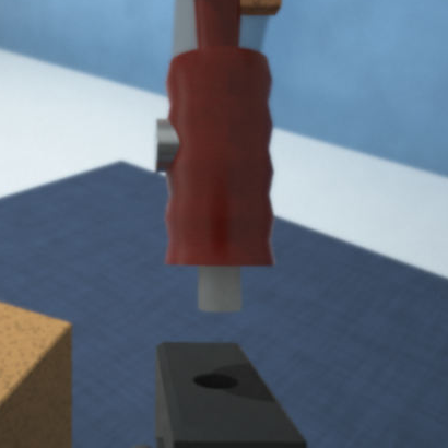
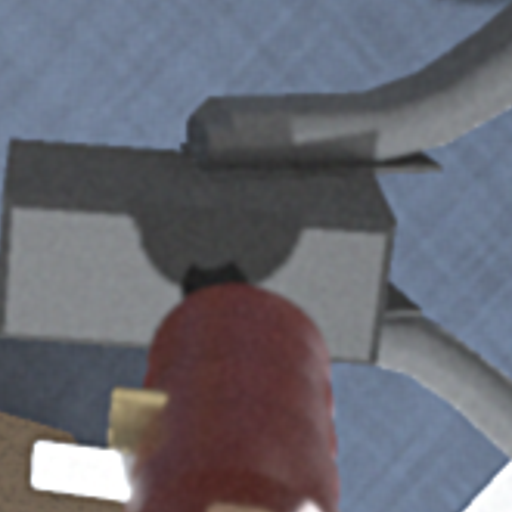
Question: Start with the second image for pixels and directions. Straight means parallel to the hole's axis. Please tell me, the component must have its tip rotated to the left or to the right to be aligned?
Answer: To the left.

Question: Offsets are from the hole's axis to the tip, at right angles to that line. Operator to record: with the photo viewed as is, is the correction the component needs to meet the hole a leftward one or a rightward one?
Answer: Leftward

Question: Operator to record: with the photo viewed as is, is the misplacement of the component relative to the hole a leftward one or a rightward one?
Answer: Rightward

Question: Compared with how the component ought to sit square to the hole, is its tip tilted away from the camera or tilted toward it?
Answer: Away from the camera

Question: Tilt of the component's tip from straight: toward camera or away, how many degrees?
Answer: Away, 1.6°

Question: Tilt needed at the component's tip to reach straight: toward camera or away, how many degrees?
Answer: Toward, 1.6°
